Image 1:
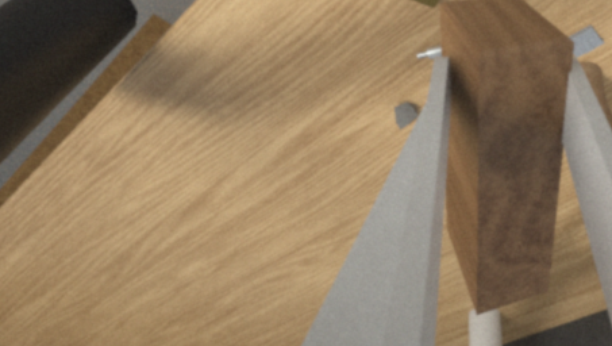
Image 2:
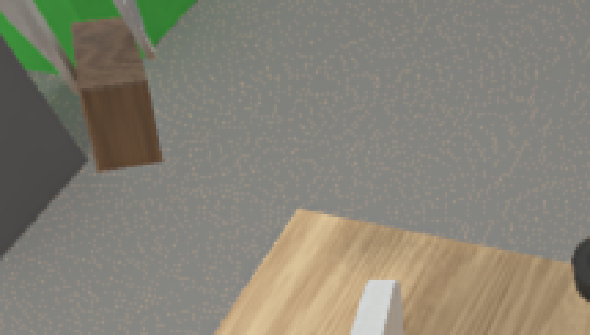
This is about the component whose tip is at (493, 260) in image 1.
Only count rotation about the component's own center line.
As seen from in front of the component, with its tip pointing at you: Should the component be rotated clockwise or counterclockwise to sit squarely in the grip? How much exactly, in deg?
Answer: 18 deg counterclockwise
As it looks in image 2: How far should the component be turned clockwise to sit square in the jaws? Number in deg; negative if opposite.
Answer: -18
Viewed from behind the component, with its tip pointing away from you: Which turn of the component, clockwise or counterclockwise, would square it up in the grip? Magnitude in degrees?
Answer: 18 deg clockwise
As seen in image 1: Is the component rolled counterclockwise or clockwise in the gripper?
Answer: Counterclockwise
